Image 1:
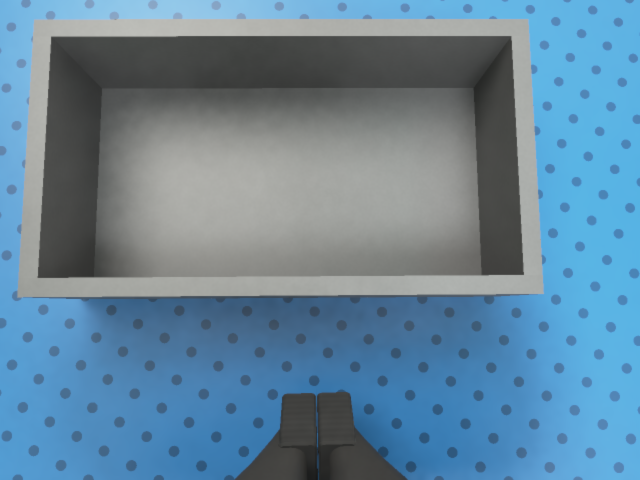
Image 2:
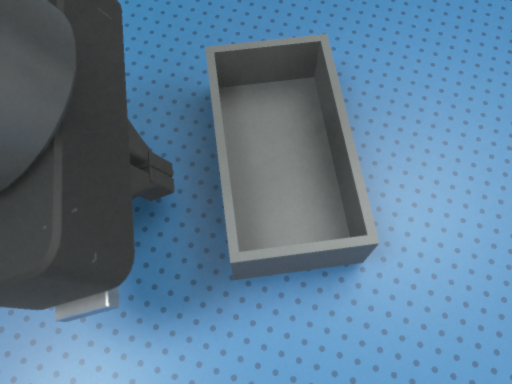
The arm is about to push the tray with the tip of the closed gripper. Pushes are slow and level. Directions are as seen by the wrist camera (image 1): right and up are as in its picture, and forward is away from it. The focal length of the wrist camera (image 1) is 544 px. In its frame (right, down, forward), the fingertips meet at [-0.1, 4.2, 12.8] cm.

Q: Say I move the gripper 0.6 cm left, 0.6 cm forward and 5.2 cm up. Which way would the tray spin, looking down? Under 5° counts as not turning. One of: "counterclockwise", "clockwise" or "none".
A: none

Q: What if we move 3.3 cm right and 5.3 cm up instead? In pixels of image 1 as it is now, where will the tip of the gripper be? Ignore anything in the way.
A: [455, 193]
